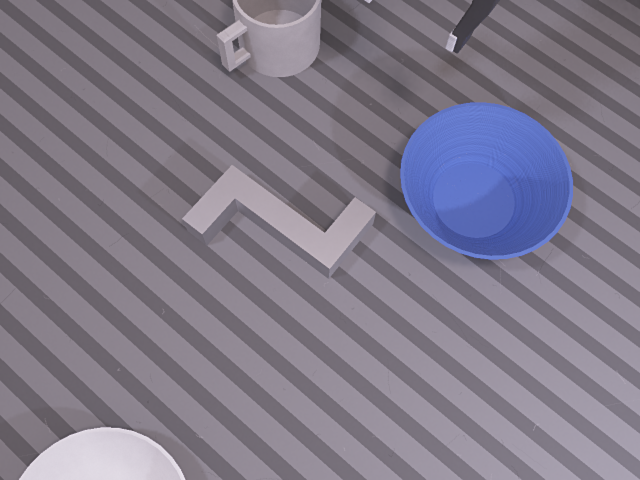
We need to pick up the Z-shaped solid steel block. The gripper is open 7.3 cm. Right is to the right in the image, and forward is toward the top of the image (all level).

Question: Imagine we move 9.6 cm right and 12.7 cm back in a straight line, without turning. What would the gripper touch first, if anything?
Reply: Nothing
